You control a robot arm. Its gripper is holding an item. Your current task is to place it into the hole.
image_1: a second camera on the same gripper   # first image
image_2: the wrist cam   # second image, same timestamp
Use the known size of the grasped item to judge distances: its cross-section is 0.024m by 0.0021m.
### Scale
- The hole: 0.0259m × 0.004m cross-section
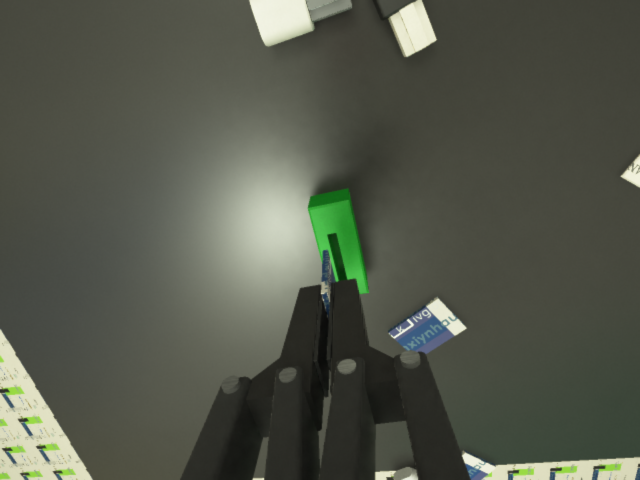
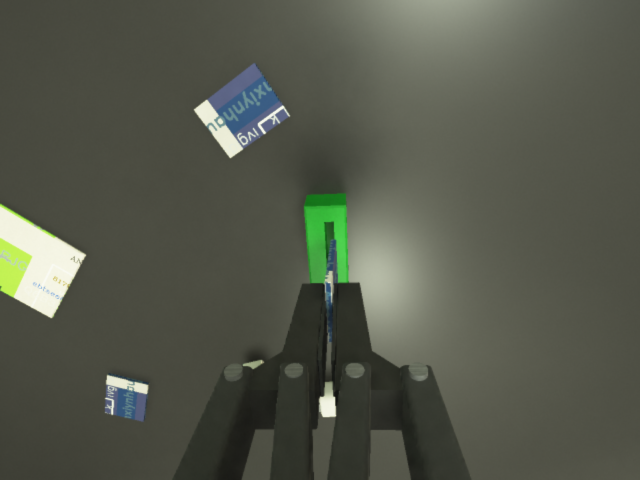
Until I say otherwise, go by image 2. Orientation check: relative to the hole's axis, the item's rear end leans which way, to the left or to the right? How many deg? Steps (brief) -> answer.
Leading end at (334, 266)
30 mm back along its center line: (330, 310)
If it were straight, that would be at (332, 309)
The difference has a component of 2.9 px to the left
At about 3.0 px/mm, that's 2.9 / 3.0 = 1.0 mm
Its rear end leans asin(1.0 / 30) = 2° that way, so its leading end points to the right
So: left, 2 deg
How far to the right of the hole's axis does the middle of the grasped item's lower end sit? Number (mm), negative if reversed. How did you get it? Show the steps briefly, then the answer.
Leading end at (334, 266), hole at (330, 249)
Gap along the axis ≈ 14.1 mm
Pushed straight in, it lands at (335, 250)
Its miss has a component of 5.2 px to the right
Scale that way ≈ 2.3 px/mm
Offset = 5.2 / 2.3 = 2.3 mm
So: 2.3
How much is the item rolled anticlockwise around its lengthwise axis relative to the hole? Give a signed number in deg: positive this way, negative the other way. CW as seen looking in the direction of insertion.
0
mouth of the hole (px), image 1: (338, 260)
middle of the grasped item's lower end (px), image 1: (331, 275)
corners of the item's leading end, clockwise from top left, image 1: (322, 250), (327, 249), (340, 299), (335, 300)
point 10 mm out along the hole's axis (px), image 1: (337, 271)
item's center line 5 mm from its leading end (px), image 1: (332, 281)
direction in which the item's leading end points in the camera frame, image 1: [0.02, -0.41, 0.91]
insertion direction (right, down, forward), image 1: [0.05, -0.42, 0.91]
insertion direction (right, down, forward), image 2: [0.05, -0.42, 0.91]
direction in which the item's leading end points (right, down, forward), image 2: [0.09, -0.42, 0.90]
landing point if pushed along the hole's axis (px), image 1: (332, 259)
